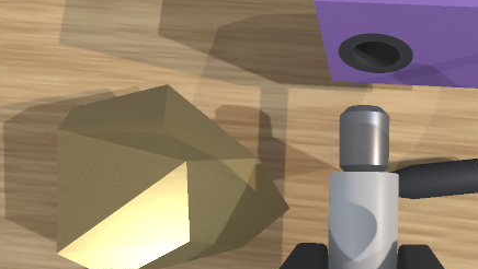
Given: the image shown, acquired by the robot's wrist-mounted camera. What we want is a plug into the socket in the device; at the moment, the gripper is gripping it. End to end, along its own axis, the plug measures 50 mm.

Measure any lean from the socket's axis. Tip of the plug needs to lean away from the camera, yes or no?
Yes
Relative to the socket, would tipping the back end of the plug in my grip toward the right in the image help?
No
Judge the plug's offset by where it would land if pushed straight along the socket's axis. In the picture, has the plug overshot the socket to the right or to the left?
It has overshot to the left.
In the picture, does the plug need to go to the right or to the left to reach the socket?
It needs to go to the right.
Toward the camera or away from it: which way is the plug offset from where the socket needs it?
Toward
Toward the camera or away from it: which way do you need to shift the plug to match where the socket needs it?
Away
